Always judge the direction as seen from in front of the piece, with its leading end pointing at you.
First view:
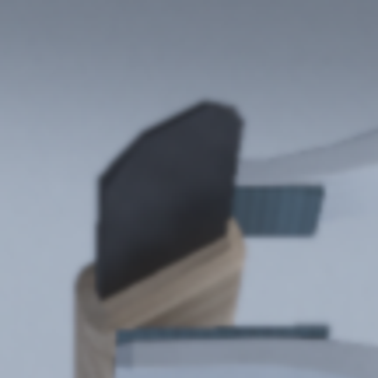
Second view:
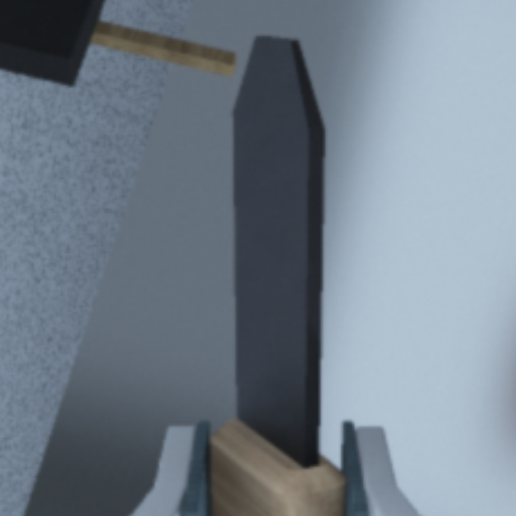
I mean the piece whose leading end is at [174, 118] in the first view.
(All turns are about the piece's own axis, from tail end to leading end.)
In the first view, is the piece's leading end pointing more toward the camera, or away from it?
toward

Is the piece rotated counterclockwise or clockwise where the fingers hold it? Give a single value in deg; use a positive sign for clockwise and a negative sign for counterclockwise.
-28

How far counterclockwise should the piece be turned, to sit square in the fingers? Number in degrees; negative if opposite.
-28
